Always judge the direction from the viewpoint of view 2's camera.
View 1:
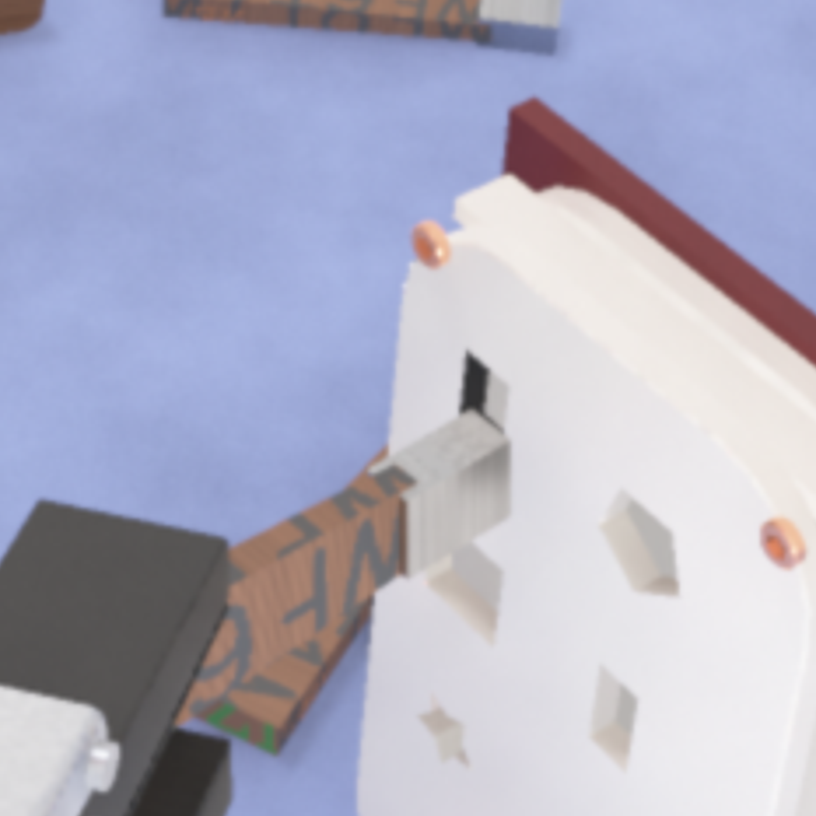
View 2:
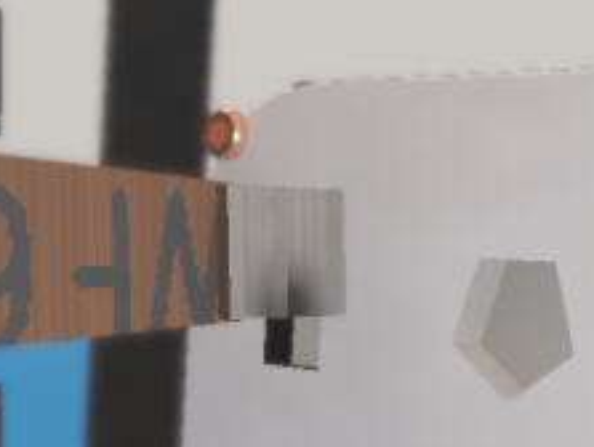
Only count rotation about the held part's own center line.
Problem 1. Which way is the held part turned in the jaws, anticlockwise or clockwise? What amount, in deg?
0 degrees
